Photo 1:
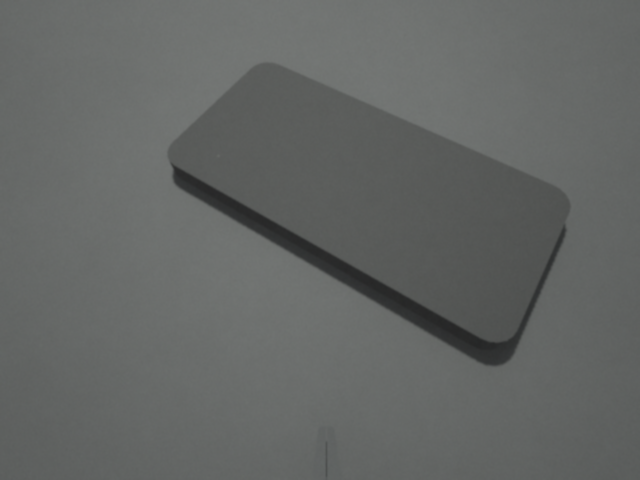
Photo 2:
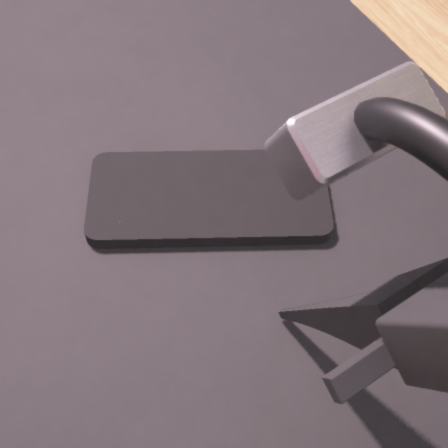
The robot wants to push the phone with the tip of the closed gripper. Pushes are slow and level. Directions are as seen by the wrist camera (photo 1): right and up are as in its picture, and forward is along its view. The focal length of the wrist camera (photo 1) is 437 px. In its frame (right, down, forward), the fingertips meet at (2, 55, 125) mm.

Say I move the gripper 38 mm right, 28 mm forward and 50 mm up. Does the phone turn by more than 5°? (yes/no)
yes

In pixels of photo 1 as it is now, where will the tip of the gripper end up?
(433, 254)

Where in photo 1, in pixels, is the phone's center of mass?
(359, 181)

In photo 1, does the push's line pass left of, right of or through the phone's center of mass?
Right of it
